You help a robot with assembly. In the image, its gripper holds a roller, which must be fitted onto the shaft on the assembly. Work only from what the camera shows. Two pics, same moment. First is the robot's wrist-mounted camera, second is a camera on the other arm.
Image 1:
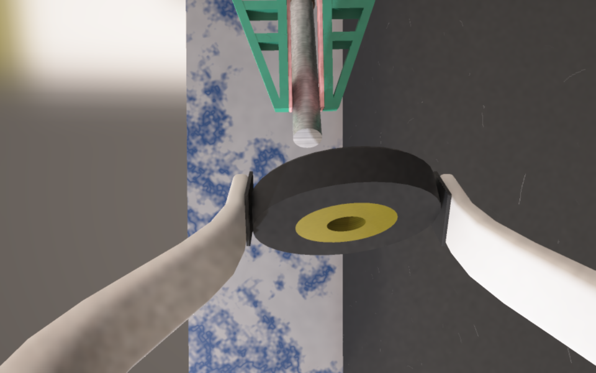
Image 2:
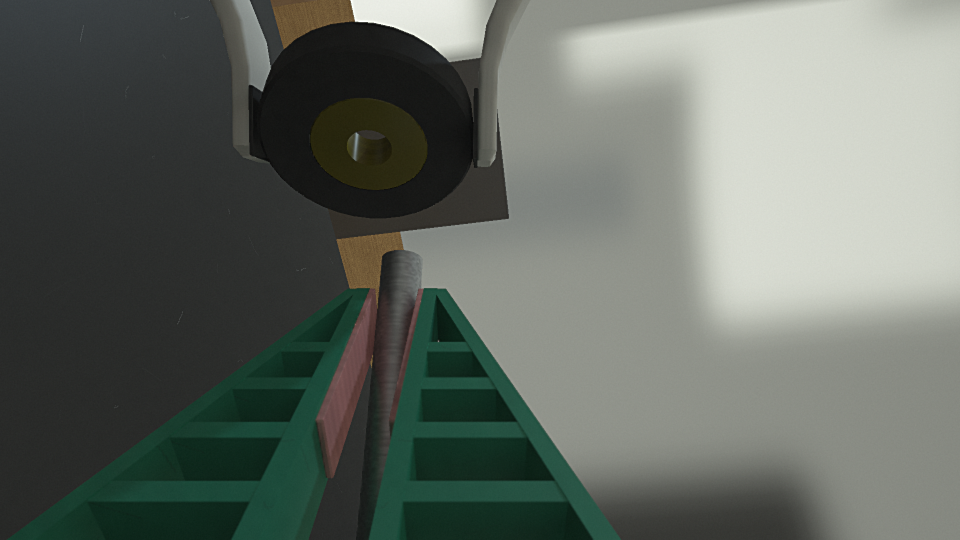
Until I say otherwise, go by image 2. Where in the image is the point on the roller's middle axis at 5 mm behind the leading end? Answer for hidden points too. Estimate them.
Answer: (371, 133)
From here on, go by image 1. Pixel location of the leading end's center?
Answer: (341, 190)
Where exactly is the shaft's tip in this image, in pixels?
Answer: (307, 138)
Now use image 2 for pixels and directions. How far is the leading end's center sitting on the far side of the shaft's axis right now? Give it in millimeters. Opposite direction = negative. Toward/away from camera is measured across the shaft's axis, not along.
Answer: -4.6
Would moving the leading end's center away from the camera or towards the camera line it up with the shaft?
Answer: Away
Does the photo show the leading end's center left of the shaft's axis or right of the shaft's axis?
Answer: Left
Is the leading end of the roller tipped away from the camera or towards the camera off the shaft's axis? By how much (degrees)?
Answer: Towards, 11 degrees
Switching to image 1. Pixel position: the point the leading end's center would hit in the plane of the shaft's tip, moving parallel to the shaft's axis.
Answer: (335, 122)
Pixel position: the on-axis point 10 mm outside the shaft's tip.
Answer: (308, 165)
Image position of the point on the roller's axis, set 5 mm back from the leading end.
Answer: (344, 209)
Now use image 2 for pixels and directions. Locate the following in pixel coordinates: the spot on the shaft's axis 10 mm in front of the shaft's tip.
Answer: (405, 218)
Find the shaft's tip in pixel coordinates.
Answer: (402, 259)
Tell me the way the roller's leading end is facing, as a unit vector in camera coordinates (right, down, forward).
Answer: [0.06, 0.81, -0.59]
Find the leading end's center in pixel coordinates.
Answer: (369, 148)
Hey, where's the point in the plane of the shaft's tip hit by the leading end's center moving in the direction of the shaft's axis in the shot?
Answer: (358, 244)
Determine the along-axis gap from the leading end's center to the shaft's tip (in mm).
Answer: 23.5 mm
